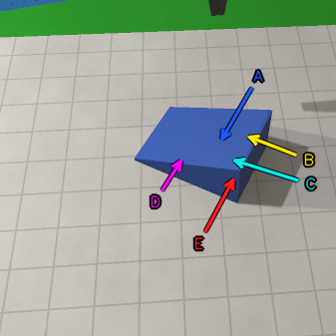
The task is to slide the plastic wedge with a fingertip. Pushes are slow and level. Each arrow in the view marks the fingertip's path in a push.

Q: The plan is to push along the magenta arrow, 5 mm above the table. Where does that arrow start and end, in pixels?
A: From (162, 189) to (180, 161)

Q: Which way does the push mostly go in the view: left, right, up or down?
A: up

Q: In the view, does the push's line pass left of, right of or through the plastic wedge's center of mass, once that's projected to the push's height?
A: Left of it

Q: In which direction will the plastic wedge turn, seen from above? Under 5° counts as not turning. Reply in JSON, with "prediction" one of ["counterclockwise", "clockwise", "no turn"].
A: {"prediction": "clockwise"}
